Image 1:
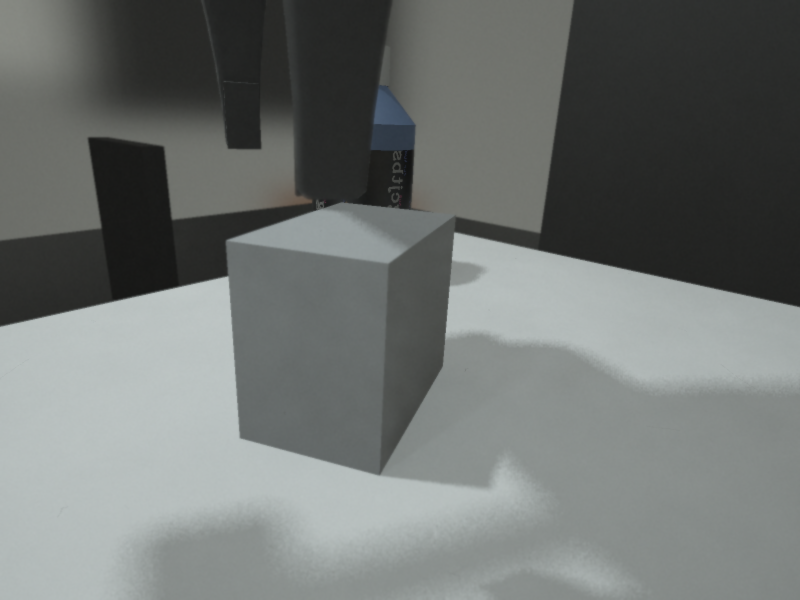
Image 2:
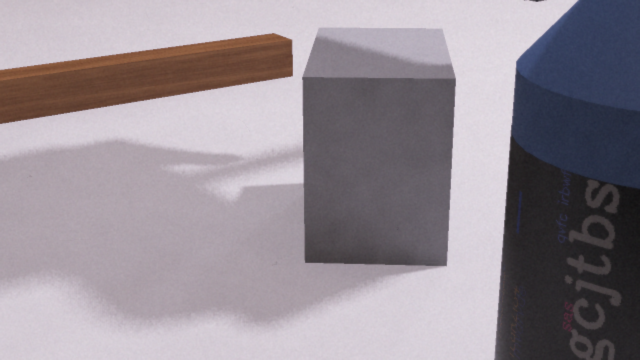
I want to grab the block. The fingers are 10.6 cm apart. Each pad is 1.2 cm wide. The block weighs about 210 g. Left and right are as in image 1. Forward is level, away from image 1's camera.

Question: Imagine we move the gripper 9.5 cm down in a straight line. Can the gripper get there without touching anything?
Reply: No
